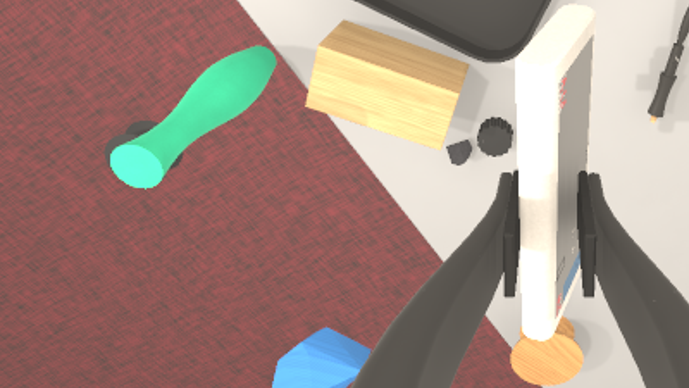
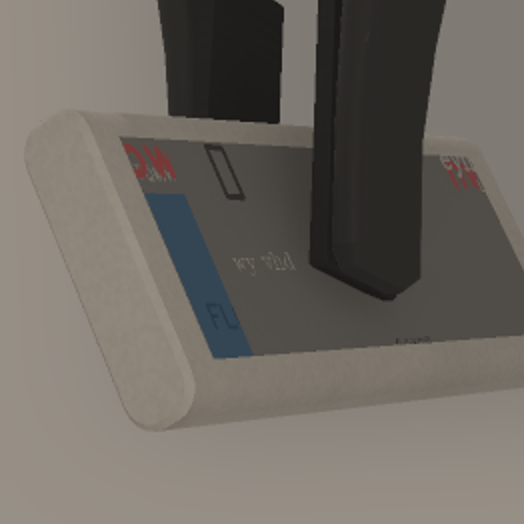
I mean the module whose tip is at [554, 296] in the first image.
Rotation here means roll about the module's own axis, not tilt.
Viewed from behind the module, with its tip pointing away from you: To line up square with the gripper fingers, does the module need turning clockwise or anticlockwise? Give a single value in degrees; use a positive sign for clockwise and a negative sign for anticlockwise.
-19
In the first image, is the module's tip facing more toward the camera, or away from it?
away
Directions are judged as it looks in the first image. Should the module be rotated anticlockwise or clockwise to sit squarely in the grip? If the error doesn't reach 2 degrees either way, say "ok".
anticlockwise
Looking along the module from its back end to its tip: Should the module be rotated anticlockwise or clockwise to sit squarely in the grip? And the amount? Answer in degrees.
19 degrees anticlockwise
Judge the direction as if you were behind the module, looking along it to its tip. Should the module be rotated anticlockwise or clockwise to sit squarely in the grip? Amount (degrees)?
19 degrees anticlockwise
